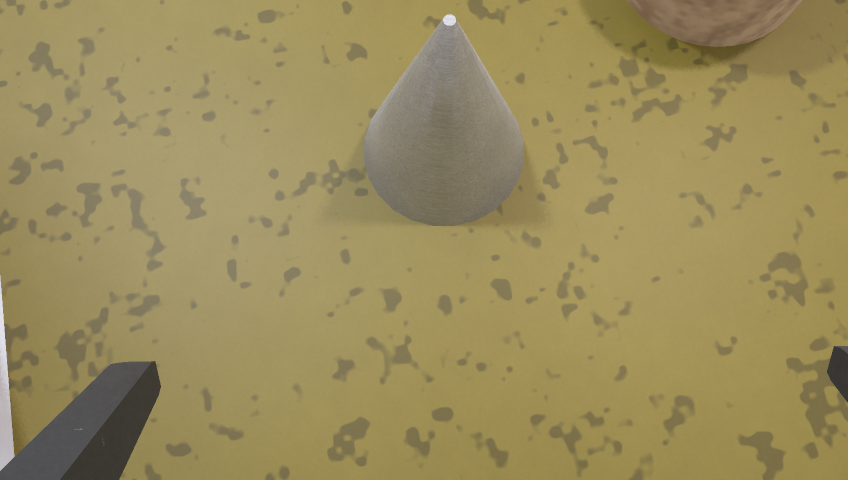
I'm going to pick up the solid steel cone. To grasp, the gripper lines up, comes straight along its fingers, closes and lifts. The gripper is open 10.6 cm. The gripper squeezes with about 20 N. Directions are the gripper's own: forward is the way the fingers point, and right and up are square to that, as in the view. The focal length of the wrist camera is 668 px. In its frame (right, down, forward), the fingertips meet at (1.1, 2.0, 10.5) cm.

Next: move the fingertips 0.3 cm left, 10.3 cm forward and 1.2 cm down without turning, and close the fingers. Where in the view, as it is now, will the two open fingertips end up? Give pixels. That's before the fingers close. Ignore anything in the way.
(274, 203) and (622, 195)

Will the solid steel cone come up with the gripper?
No.

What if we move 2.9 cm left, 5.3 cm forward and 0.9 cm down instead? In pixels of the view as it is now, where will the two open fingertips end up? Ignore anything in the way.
(121, 273) and (569, 263)

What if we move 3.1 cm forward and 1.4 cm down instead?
(223, 337) and (731, 325)

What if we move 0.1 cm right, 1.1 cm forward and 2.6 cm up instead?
(155, 194) and (832, 178)

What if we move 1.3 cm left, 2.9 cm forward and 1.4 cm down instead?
(157, 348) and (672, 336)
